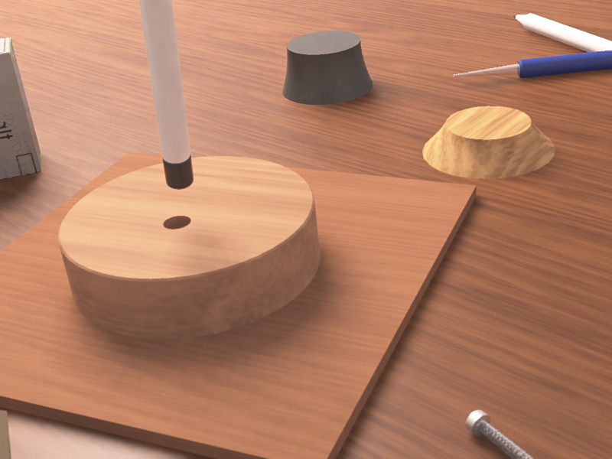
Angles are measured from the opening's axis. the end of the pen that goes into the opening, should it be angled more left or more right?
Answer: right
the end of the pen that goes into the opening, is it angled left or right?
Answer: left
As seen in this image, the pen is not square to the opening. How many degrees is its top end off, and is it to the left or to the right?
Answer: 2 degrees, to the right
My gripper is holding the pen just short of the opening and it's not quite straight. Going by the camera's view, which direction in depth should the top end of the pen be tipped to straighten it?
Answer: Away from the camera
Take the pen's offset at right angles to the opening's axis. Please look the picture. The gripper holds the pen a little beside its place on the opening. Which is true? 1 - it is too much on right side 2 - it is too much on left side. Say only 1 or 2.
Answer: 1
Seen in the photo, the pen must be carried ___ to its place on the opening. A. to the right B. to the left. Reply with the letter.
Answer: B
